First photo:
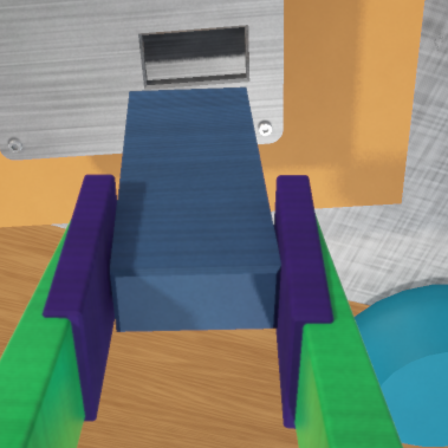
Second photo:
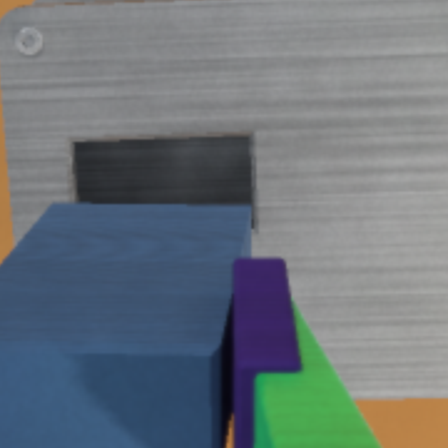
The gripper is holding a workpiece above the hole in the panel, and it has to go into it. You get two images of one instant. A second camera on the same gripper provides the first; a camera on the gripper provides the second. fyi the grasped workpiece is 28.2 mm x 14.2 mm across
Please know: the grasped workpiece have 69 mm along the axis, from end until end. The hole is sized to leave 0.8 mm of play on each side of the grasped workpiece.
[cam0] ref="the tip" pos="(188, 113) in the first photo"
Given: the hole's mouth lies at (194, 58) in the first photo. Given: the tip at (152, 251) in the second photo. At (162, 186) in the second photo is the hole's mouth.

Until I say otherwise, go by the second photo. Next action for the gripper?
Roll the workpiece 3° counterclockwise, as seen from its back end. Move the workpiece 2 mm left and 2 mm up in the image. Then guide it straight in.
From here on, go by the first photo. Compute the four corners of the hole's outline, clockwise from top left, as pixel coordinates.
(141, 36), (245, 28), (246, 79), (146, 86)
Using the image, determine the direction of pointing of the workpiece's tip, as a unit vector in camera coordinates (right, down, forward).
[0.02, -0.56, 0.83]
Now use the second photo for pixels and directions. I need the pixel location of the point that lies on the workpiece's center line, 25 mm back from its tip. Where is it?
(131, 297)
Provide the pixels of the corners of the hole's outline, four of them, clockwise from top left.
(69, 142), (249, 136), (253, 230), (76, 235)
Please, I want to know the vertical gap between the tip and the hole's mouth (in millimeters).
39 mm
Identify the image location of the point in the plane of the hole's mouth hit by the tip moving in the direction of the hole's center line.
(175, 196)
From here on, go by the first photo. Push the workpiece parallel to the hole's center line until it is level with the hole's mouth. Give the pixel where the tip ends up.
(187, 52)
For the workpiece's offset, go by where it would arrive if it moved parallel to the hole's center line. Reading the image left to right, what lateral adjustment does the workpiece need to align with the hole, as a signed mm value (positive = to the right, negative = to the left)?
+2 mm
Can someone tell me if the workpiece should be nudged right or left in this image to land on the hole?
It should be nudged right.
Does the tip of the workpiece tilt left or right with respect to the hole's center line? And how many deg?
left, 1°
